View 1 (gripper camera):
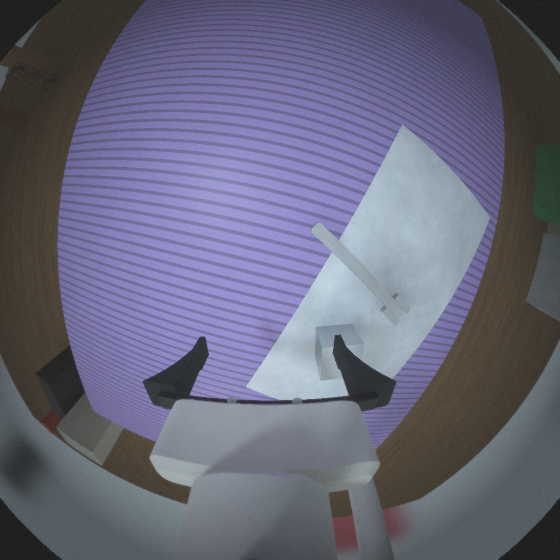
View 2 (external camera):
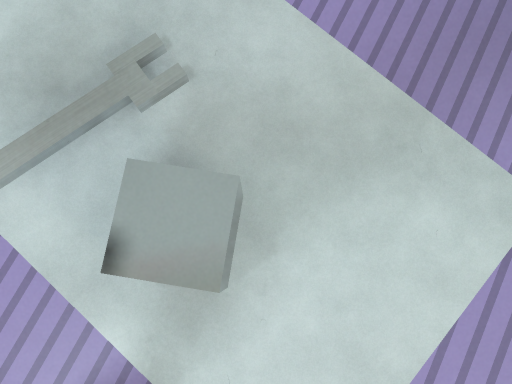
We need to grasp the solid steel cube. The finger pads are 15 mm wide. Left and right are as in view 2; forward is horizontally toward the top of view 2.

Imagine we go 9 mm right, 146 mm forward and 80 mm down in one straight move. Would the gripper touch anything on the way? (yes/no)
no
